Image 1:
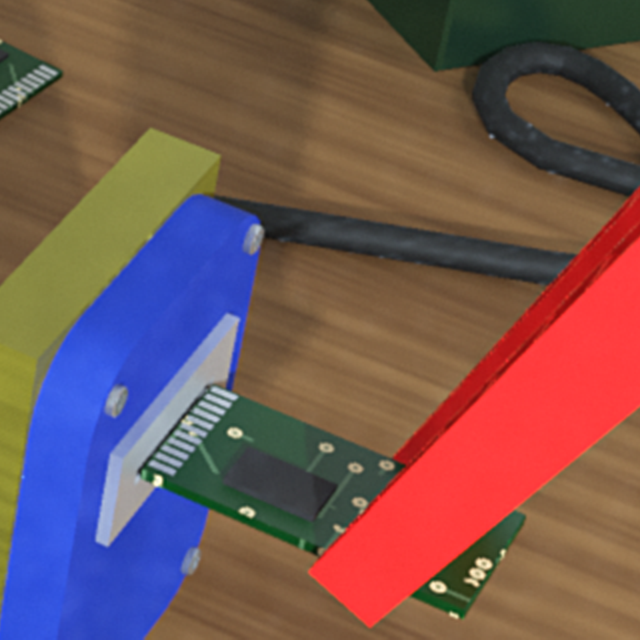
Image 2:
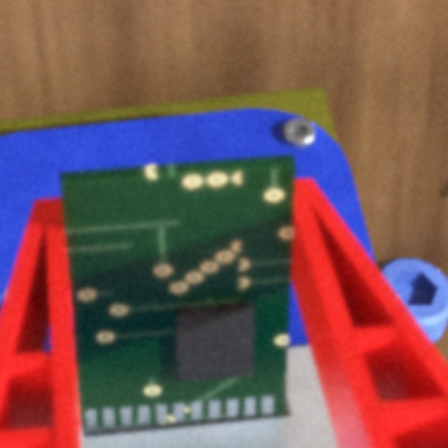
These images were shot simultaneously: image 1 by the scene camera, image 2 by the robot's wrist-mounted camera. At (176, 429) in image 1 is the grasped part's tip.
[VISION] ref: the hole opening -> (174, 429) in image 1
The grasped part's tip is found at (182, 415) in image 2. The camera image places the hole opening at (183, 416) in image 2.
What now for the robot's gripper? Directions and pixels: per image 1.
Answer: Roll the grasped part 2° counterclockwise, as seen from its rear end. Then guide it straight in.
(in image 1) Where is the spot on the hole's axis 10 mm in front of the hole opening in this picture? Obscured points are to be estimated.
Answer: (243, 459)
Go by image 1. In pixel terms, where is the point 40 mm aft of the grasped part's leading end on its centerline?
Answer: (457, 550)
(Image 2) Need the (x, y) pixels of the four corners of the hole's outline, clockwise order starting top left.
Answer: (80, 419), (283, 398), (286, 413), (82, 434)
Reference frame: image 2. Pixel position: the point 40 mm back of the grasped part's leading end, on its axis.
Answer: (177, 200)
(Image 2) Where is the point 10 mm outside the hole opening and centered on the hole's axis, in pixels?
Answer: (182, 367)
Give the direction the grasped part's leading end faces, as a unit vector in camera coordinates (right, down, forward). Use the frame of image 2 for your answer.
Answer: [0.08, 0.74, 0.67]
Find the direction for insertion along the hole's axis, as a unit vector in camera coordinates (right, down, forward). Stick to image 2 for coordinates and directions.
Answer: [0.07, 0.74, 0.67]
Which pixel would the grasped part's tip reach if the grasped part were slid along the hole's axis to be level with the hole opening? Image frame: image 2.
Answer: (182, 416)
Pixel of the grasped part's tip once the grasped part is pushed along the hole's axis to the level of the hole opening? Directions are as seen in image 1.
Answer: (175, 429)
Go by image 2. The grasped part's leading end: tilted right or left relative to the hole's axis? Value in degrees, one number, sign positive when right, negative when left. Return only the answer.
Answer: 0
